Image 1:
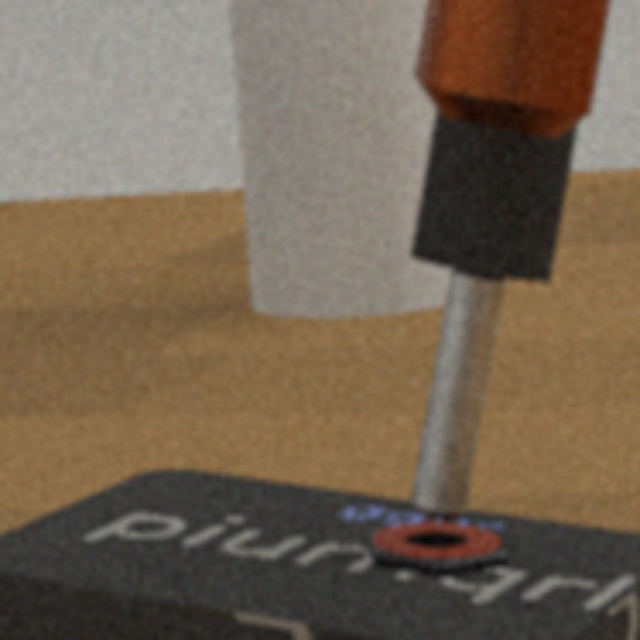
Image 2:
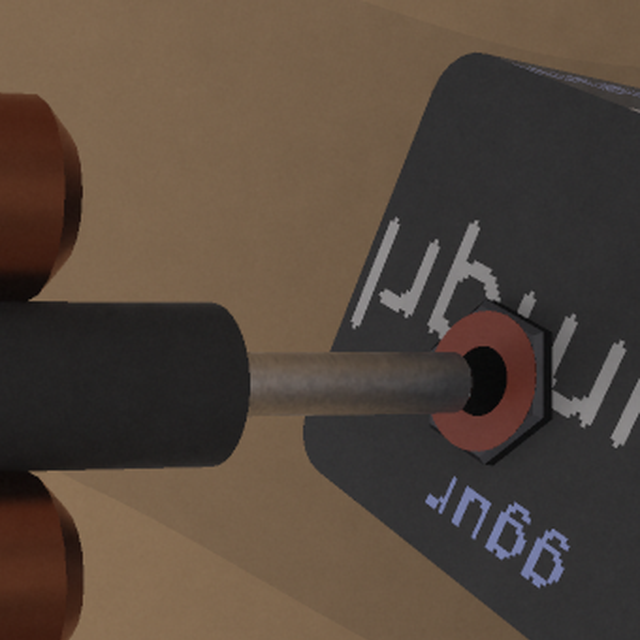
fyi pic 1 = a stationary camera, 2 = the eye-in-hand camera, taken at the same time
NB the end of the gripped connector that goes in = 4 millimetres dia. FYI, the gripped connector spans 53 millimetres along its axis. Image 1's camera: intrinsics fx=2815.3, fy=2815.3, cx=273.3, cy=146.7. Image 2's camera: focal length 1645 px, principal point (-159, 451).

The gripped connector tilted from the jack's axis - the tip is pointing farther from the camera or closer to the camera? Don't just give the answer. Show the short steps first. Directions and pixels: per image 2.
If it were straight, the gripped connector would be seen about 45° from end-on
It's seen about 54° from end-on
Its rear end leans 54 - 45 = 9° farther from the camera, so its tip points closer to the camera
=> closer
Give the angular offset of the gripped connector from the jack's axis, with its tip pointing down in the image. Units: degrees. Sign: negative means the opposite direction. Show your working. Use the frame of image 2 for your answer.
Tip at (459, 382)
30 mm back along its center line: (27, 386)
If it were straight, that would be at (66, 338)
The difference has a component of 53.4 px down in the image
At about 17.09 px/mm, that's 53.4 / 17.09 = 3.1 mm
Its rear end leans asin(3.1 / 30) = 6° that way, so its tip points up in the image
=> -6
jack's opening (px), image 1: (436, 540)
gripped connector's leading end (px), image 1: (436, 515)
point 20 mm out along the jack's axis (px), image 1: (441, 265)
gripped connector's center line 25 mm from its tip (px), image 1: (497, 171)
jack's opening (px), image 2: (480, 381)
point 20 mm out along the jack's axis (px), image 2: (232, 353)
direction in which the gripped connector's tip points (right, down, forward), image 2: [0.96, -0.02, 0.27]
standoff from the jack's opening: 1.8 mm
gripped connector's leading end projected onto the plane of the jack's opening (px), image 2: (480, 384)
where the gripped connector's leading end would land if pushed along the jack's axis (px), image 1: (435, 539)
